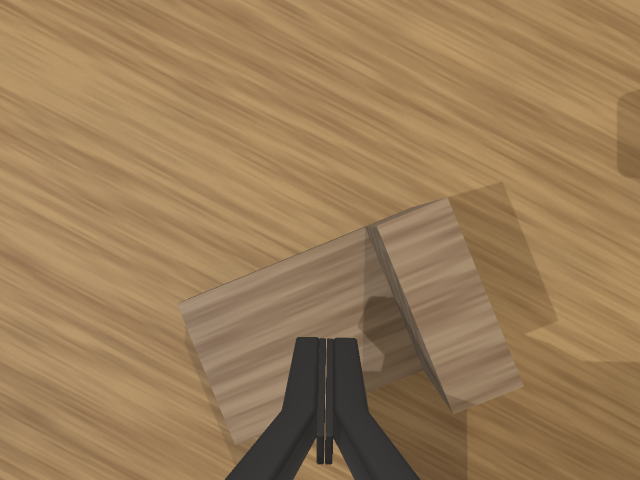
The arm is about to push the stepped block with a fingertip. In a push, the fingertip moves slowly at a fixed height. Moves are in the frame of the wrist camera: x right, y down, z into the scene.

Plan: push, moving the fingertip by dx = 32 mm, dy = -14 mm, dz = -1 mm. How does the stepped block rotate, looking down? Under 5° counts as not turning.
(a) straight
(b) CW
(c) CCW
a

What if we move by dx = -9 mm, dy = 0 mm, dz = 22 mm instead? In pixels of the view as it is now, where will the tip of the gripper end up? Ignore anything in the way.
[298, 336]

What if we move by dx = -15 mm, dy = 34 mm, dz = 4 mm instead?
[276, 466]
